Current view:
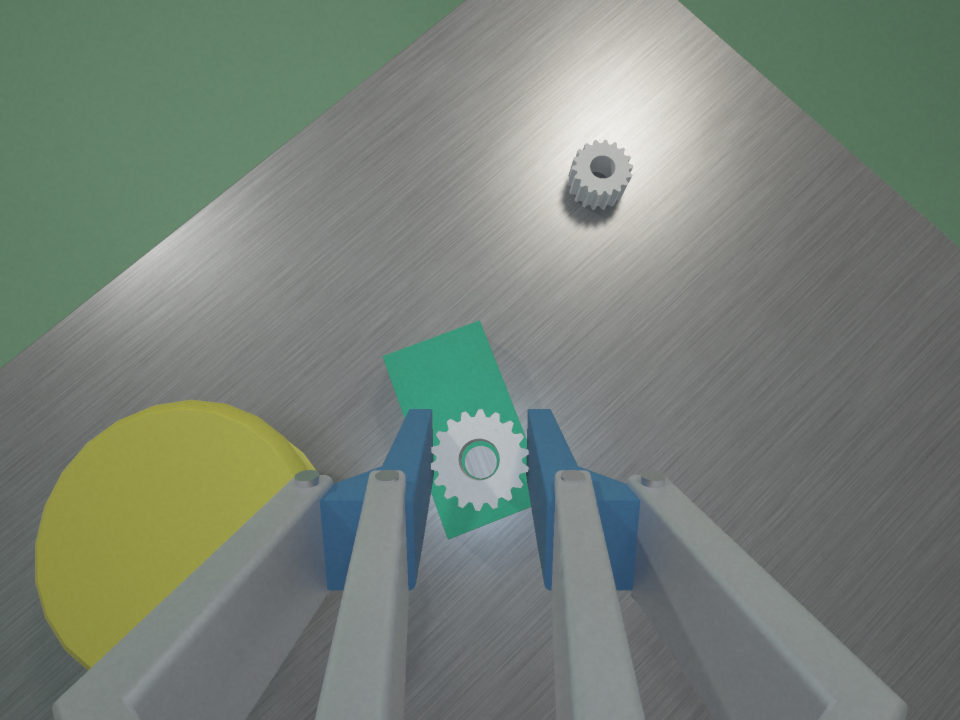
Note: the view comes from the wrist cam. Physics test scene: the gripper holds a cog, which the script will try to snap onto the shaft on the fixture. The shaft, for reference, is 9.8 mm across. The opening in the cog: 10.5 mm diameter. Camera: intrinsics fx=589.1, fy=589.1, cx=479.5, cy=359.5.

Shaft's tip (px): (480, 462)
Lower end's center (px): (480, 460)
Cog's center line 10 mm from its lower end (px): (479, 459)
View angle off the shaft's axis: 1°
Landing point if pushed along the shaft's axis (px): (480, 461)

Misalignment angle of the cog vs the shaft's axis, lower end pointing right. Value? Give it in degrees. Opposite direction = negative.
1

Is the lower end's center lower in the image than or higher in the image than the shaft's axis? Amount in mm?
Higher, 0.1 mm

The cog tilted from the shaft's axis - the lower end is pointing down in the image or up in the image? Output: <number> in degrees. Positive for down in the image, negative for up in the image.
-1
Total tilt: 2°
